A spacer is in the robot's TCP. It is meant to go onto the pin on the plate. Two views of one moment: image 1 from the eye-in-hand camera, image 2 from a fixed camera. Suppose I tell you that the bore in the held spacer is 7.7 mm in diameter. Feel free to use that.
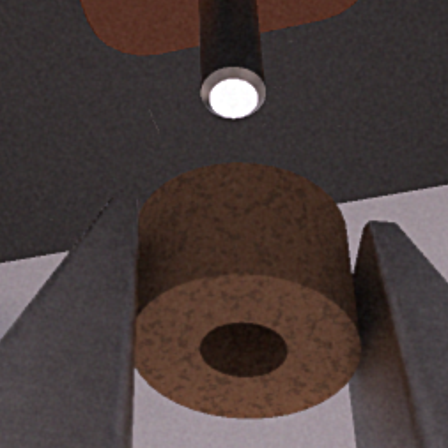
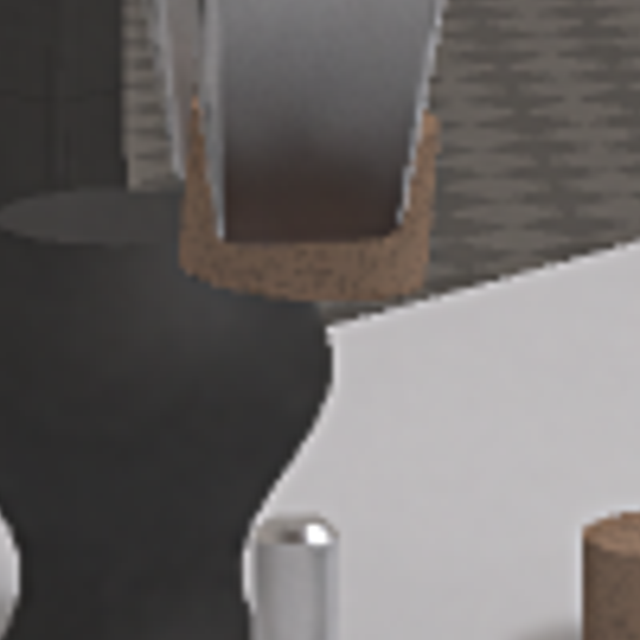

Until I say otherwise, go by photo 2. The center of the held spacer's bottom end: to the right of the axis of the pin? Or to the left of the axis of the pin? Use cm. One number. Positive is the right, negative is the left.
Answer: 0.1
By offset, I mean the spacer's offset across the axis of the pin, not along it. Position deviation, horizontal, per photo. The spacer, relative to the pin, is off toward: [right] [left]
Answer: Right
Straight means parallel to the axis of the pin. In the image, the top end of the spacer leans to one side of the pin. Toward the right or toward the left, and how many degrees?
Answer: Toward the right, 5°
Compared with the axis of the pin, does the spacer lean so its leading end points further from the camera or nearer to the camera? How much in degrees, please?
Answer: 0 degrees
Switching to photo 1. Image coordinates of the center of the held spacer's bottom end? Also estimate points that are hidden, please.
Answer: (239, 234)
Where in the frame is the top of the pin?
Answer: (233, 98)
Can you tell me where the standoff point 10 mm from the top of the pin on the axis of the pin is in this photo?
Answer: (237, 157)
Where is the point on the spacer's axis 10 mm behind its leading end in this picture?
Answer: (242, 319)
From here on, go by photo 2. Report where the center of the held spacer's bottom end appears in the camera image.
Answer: (301, 273)
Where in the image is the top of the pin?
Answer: (295, 521)
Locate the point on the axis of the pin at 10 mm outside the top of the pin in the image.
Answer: (294, 402)
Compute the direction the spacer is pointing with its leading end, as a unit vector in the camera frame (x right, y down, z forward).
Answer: [-0.08, 0.98, 0.15]
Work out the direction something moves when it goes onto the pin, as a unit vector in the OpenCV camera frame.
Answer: [0.01, 0.99, 0.16]
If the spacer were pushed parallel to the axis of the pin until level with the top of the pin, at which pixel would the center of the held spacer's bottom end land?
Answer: (304, 521)
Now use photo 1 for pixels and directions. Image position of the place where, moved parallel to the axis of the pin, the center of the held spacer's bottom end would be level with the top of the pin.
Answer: (232, 104)
